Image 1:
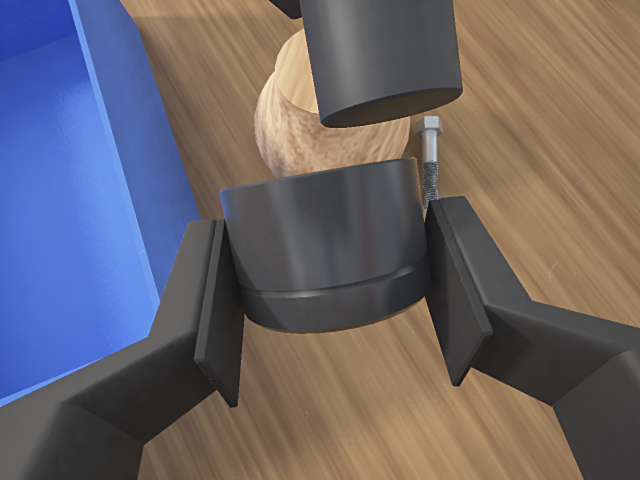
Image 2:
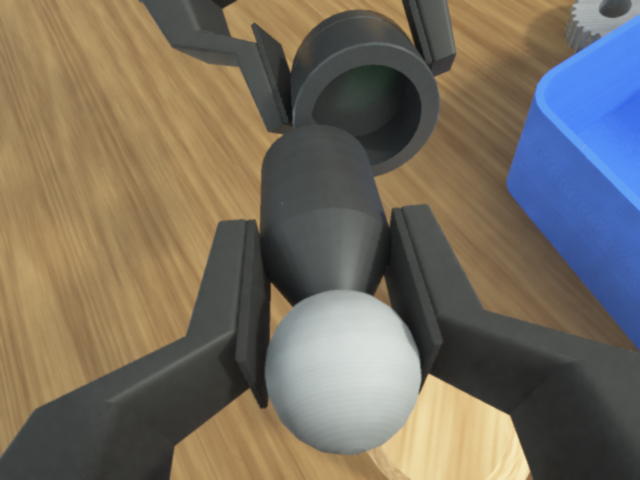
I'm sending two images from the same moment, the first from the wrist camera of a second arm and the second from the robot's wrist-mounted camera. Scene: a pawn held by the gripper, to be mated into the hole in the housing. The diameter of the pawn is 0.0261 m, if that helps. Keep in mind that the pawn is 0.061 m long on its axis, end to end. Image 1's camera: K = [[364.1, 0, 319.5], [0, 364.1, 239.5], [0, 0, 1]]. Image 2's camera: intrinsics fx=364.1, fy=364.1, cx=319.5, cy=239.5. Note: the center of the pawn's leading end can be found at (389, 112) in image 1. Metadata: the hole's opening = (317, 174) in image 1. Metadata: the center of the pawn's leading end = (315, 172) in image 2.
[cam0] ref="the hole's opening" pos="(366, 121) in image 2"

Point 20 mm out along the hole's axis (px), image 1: (298, 61)
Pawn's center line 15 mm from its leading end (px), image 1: (376, 27)
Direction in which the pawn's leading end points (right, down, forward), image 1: [0.18, 0.97, 0.15]
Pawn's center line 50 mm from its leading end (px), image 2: (342, 373)
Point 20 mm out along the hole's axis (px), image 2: (381, 170)
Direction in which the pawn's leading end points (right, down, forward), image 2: [-0.09, -0.73, 0.67]
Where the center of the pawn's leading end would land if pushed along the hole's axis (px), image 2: (312, 151)
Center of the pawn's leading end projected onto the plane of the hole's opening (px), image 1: (395, 160)
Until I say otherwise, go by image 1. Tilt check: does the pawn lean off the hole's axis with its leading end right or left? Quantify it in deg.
Right, 0.8°
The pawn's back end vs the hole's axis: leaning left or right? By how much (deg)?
Left, 0.8°
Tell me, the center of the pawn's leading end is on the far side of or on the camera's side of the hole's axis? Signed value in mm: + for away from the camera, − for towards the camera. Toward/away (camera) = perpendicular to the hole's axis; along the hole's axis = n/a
3.5
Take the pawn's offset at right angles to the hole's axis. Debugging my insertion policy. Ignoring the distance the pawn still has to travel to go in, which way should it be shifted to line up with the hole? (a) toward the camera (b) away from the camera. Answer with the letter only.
a
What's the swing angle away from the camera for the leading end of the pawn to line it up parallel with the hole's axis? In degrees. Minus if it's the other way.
0.3
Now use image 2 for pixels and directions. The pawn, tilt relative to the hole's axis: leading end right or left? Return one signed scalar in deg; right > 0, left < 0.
-0.8
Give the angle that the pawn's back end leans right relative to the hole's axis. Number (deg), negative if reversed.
0.8
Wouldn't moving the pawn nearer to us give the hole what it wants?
Yes
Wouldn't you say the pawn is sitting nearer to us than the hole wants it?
No
